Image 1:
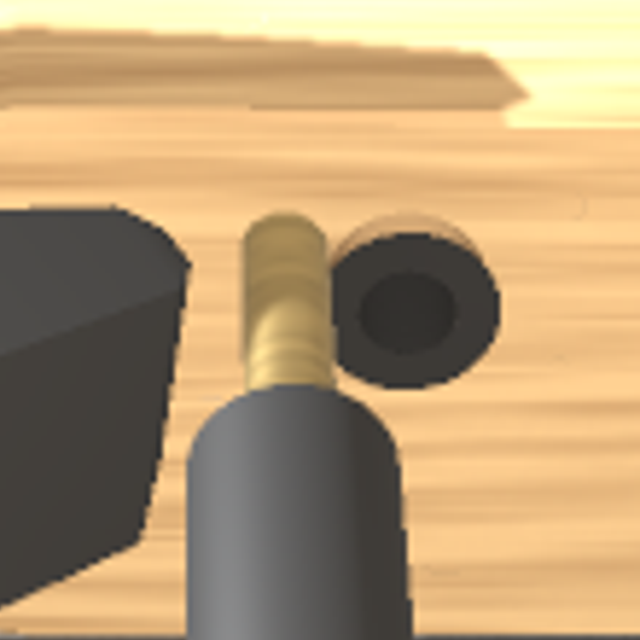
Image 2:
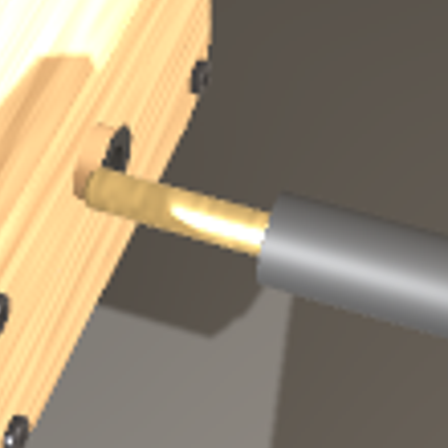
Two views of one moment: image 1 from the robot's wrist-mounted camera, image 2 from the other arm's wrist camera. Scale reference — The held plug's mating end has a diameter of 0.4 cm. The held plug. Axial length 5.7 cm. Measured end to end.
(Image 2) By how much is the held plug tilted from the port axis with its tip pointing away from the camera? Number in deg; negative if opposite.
0
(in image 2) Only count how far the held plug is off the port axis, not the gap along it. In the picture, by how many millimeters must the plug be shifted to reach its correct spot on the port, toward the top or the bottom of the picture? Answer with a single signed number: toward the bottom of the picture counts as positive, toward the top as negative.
-2.3 mm
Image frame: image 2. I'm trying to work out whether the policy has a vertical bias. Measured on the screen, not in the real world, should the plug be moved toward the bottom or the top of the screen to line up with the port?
Top
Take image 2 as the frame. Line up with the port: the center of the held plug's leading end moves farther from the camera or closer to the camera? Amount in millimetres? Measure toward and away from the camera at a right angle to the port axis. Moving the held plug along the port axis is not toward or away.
farther, 6.6 mm
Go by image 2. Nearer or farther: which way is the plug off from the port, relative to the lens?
Nearer
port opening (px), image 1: (407, 312)
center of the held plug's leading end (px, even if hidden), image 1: (284, 242)
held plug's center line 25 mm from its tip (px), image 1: (297, 574)
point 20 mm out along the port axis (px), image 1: (431, 573)
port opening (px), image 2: (113, 168)
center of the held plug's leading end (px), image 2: (89, 186)
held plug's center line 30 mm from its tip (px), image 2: (401, 272)
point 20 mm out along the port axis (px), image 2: (311, 222)
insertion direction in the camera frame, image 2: [-0.94, -0.24, 0.23]
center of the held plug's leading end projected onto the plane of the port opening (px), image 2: (87, 185)
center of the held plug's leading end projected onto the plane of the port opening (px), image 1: (284, 241)
